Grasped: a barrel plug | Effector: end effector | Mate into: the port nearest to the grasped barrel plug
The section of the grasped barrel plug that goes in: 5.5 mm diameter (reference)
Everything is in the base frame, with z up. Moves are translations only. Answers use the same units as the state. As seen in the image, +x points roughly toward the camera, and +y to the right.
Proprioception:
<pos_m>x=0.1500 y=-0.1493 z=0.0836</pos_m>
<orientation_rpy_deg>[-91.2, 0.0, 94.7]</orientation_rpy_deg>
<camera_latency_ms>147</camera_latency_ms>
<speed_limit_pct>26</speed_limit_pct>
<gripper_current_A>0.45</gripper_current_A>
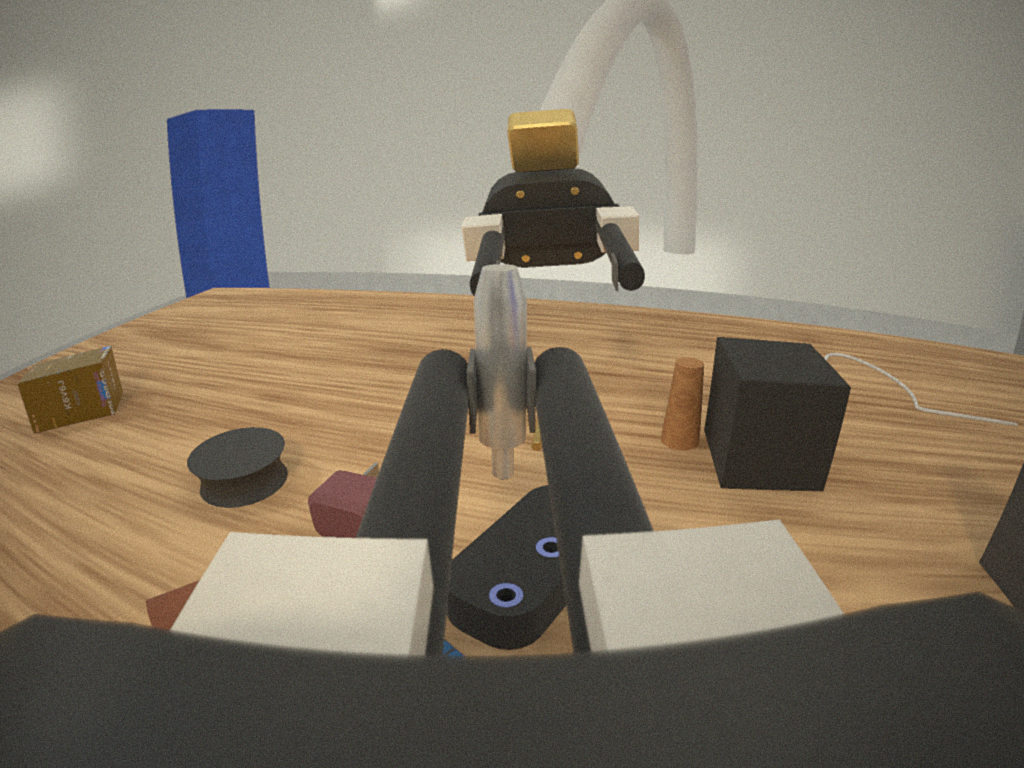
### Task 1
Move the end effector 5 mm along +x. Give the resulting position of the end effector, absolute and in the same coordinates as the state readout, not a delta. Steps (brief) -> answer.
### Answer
Now at x=0.1500 y=-0.1493 z=0.0836
Move by x=0.0050 y=0.0000 z=0.0000
x: 0.1500 + 0.0050 = 0.1550
y: -0.1493 + 0.0000 = -0.1493
z: 0.0836 + 0.0000 = 0.0836
Final answer: x=0.1550 y=-0.1493 z=0.0836
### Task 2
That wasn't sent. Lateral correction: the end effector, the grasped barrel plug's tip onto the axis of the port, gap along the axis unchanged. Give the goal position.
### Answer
x=0.1501 y=-0.1493 z=0.0836
